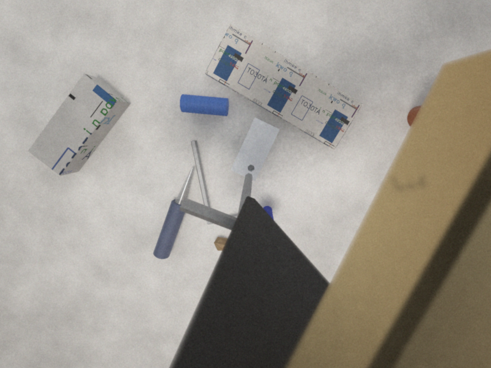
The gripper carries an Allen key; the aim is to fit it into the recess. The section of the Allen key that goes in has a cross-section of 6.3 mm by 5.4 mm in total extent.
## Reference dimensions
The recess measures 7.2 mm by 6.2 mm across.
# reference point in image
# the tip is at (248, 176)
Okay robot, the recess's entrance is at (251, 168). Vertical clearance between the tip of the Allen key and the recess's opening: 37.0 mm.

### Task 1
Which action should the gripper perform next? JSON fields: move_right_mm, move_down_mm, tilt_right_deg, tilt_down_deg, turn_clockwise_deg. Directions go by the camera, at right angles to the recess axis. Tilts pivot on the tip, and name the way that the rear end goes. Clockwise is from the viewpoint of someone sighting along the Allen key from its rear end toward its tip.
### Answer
{"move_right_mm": 0.0, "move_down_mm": -0.9, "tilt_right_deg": -1, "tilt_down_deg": -5, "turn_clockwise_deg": 2}
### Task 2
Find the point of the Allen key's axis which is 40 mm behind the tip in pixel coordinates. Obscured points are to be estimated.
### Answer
(246, 193)
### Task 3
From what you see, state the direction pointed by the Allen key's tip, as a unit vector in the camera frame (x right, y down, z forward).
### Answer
[-0.01, -0.23, 0.97]
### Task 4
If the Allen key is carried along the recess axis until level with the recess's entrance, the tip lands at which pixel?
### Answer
(251, 169)
